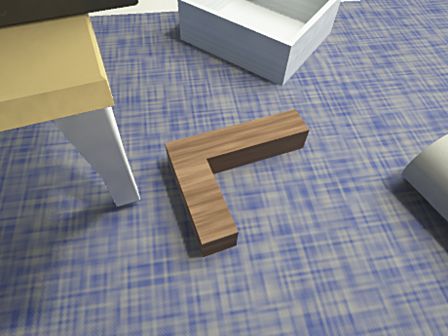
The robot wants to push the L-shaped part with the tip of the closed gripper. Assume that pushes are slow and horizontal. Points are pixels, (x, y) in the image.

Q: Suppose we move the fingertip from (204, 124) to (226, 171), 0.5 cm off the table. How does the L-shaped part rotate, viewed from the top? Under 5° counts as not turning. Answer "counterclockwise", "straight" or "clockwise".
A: straight
